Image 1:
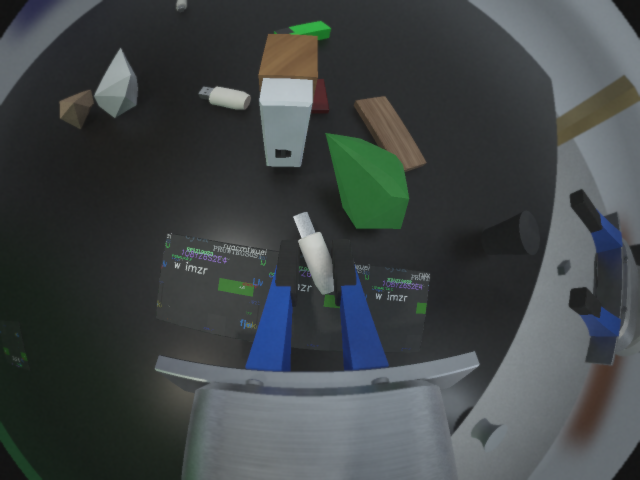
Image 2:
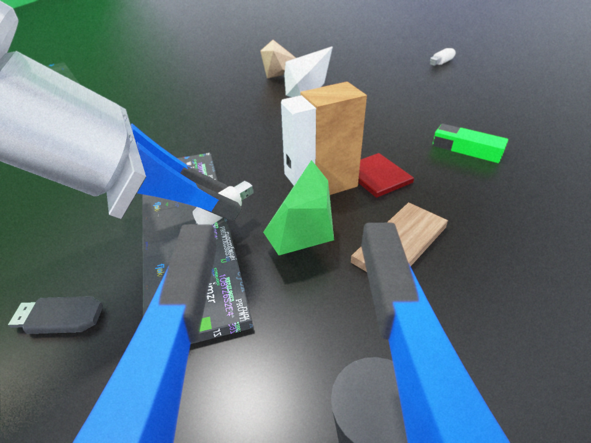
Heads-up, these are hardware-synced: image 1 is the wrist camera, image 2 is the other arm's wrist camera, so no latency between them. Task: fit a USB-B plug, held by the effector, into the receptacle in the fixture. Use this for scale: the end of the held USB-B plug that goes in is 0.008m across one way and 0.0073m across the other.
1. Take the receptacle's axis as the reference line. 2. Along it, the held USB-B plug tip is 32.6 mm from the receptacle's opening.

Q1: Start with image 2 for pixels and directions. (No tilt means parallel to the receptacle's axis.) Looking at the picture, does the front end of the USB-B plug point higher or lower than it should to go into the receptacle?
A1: higher
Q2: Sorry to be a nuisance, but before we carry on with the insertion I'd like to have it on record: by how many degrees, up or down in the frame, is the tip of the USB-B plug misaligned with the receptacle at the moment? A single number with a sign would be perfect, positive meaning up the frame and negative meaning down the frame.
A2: +14°
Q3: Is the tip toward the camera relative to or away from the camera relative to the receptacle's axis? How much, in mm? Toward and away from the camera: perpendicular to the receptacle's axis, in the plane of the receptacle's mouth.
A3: toward, 5.2 mm
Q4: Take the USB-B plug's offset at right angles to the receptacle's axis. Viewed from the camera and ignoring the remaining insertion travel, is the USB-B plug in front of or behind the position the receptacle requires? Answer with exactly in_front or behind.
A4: in_front
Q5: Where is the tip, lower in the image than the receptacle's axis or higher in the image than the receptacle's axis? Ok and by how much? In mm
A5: lower, 9.7 mm
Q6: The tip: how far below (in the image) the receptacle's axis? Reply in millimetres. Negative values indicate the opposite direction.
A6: 9.7
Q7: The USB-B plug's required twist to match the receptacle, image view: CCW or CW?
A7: CW
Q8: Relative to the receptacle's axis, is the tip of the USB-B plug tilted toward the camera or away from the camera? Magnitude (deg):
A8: away, 17°
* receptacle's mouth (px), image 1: (283, 153)
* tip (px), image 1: (300, 215)
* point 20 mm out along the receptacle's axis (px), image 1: (281, 188)
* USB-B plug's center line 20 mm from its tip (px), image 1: (315, 251)
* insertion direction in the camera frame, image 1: [-0.01, -0.99, 0.15]
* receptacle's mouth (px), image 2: (288, 161)
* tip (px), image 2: (249, 187)
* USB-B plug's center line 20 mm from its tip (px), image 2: (225, 202)
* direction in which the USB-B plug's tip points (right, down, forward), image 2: [0.69, -0.51, 0.52]
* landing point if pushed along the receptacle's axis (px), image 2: (294, 174)
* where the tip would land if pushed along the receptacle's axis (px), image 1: (301, 158)
